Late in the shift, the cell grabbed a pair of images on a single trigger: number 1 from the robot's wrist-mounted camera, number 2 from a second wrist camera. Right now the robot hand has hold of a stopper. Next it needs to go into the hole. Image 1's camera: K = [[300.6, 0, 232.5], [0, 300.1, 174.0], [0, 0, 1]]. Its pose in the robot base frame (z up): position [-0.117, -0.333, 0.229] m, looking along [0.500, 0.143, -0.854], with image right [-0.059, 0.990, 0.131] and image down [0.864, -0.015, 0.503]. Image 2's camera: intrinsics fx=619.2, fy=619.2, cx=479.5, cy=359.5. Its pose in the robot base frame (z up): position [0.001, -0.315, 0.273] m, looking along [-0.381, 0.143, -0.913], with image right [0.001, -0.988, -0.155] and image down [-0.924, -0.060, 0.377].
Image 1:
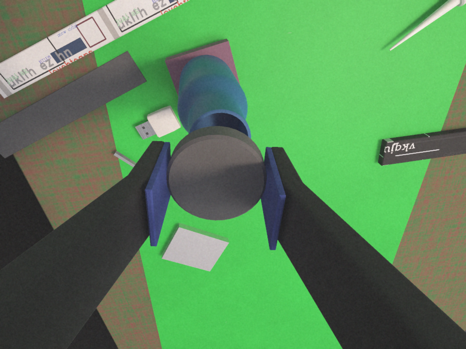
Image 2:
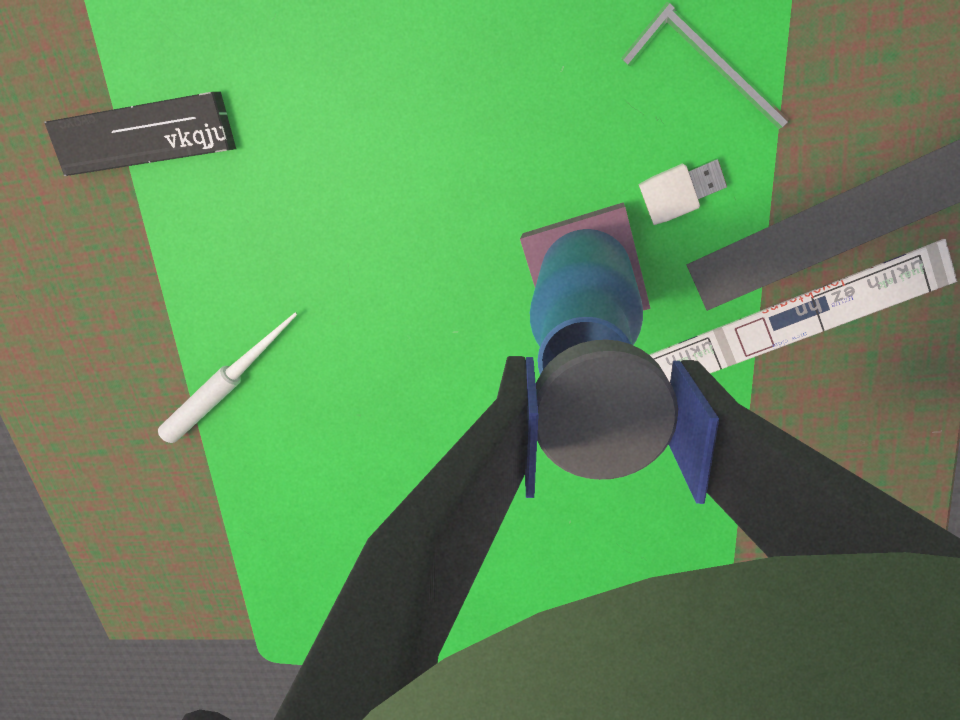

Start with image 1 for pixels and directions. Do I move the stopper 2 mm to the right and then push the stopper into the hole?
Not yet. Swing the stopper's tail end 6 degrees to the right, pivoting on its leading end. Then make that move, and slide it straight in.
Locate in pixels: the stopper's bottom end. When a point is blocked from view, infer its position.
(218, 150)
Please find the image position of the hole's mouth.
(220, 140)
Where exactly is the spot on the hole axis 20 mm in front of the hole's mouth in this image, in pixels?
(225, 162)
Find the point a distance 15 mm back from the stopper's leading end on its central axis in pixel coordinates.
(217, 168)
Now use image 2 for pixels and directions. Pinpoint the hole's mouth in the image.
(585, 362)
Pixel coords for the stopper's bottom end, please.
(592, 377)
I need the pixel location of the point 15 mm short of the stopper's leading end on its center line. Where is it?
(600, 402)
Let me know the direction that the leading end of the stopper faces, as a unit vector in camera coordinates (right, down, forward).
[0.05, -0.37, 0.93]
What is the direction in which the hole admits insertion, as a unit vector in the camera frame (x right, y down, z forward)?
[0.16, -0.38, 0.91]
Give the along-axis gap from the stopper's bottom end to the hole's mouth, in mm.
10
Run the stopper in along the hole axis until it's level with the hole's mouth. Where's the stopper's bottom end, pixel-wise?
(592, 363)
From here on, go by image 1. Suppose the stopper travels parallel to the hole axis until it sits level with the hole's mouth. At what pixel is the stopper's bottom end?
(216, 140)
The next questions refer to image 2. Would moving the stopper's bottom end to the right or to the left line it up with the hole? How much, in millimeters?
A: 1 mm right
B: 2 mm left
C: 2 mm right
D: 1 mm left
B
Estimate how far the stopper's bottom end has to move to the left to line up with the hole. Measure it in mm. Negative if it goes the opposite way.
2
